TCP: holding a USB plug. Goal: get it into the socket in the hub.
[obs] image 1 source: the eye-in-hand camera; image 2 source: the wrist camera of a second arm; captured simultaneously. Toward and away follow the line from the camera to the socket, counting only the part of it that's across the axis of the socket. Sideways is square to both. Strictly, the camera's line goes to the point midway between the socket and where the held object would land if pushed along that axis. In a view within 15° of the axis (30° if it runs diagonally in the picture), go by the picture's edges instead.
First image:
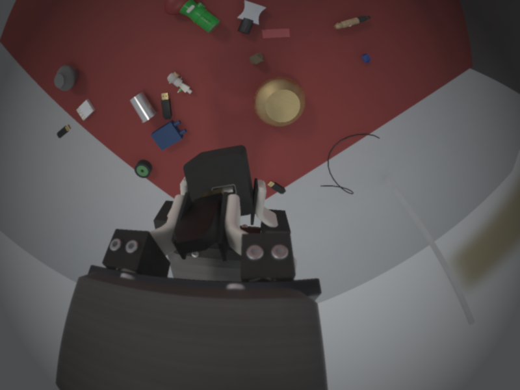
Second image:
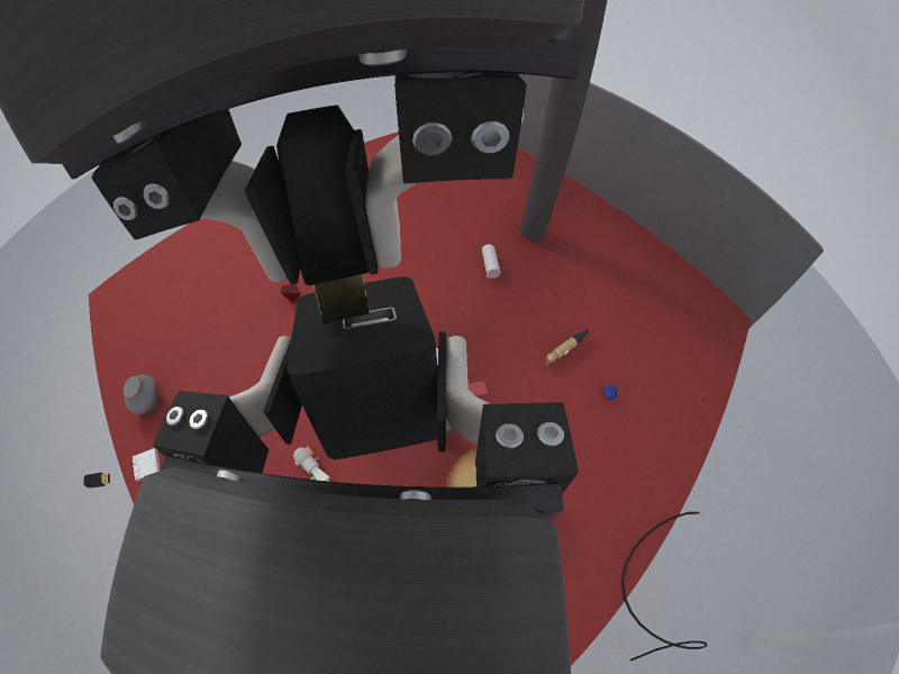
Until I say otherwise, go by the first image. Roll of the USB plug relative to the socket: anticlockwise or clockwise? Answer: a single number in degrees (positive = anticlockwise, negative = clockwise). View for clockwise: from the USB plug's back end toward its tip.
5

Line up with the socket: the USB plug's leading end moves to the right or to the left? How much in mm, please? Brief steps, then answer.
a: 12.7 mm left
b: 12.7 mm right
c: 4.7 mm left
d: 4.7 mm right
Tip at (213, 193), socket at (224, 191)
Gap along the axis ≈ 2.2 mm
Pushed straight in, it lands at (214, 192)
Its miss has a component of 8.2 px to the left
Scale that way ≈ 1.74 px/mm
Offset = 8.2 / 1.74 = 4.7 mm
Answer: d

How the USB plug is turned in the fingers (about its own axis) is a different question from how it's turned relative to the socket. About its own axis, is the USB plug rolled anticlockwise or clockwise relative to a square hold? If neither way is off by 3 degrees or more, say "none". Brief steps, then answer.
Across its tip, its midline runs from (204, 196) to (223, 191)
Square in the fingers, that would run from (203, 194) to (224, 193)
So it's rolled about 13° anticlockwise
Answer: Anticlockwise

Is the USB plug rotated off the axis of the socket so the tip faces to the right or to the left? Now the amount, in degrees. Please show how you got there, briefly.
Tip at (213, 193)
30 mm back along its center line: (202, 219)
If it were straight, that would be at (201, 219)
The difference has a component of 0.8 px to the right
At about 2.3 px/mm, that's 0.8 / 2.3 = 0.3 mm
Its back end leans asin(0.3 / 30) = 1° that way, so its tip points to the left
Answer: 1 degree left

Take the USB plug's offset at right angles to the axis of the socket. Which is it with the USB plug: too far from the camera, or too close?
Too far from the camera, 3.2 mm.

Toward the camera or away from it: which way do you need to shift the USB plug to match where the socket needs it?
Toward
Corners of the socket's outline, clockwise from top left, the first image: (212, 188), (234, 185), (235, 193), (214, 196)
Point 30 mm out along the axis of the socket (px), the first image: (215, 215)
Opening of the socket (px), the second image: (368, 317)
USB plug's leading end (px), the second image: (345, 314)
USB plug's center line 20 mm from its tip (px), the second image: (331, 241)
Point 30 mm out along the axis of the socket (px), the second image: (349, 204)
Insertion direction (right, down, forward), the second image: [0.03, 0.79, 0.61]
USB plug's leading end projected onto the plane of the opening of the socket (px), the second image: (347, 321)
